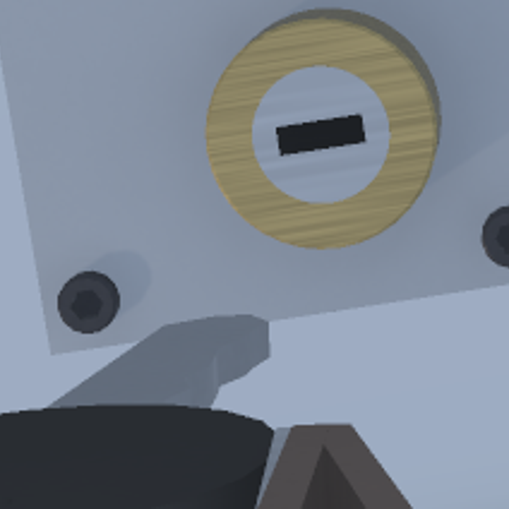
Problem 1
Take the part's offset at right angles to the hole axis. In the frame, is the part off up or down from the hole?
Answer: down
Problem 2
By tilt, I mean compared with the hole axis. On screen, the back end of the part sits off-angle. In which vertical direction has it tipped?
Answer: Up
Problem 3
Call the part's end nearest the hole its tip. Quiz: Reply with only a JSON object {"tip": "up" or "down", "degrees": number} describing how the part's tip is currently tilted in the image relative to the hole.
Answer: {"tip": "down", "degrees": 4}
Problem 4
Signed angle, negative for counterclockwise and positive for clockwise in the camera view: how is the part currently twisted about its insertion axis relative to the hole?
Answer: 5°
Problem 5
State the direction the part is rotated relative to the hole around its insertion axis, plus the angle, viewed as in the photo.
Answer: clockwise, 5°
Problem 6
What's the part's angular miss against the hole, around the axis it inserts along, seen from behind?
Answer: 5 degrees clockwise
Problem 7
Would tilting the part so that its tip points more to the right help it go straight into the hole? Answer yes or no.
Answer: no
